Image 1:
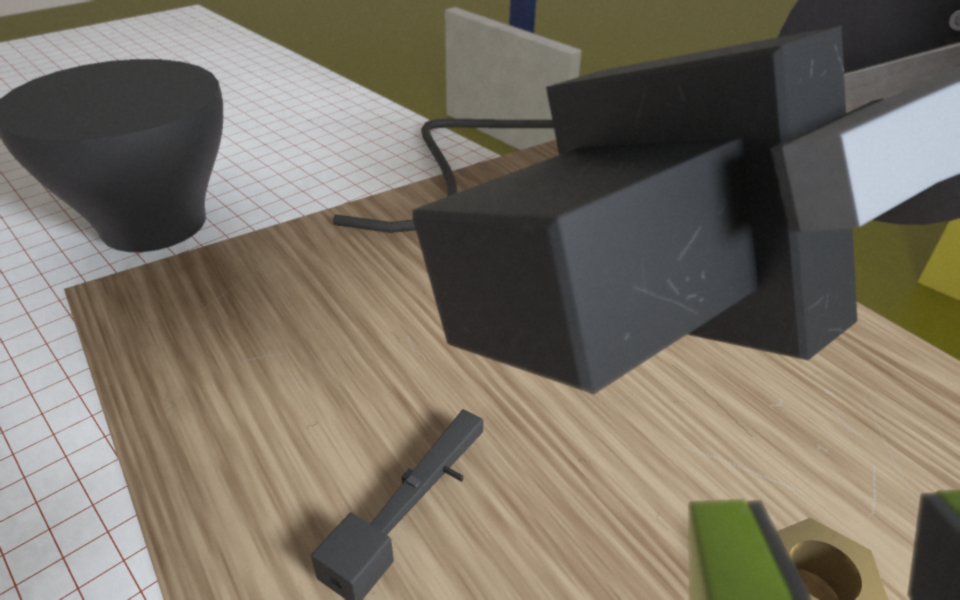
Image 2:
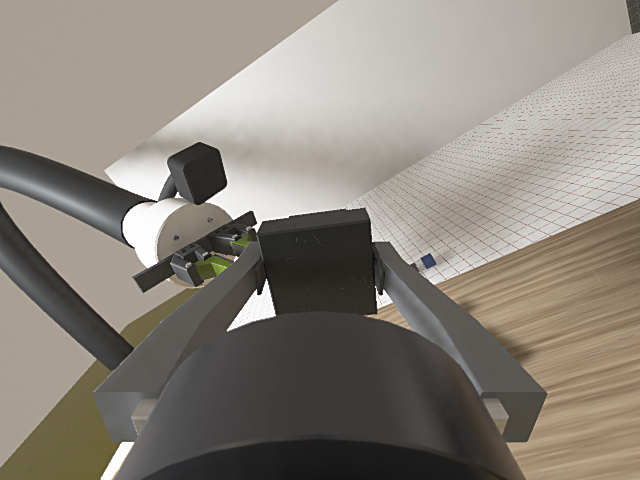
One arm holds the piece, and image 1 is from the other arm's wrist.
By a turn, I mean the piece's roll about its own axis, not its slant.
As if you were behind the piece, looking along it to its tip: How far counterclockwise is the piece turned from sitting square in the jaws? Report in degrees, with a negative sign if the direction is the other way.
7.8
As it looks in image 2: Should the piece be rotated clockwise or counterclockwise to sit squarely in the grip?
clockwise
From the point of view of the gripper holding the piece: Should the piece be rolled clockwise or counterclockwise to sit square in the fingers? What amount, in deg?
7.8° clockwise
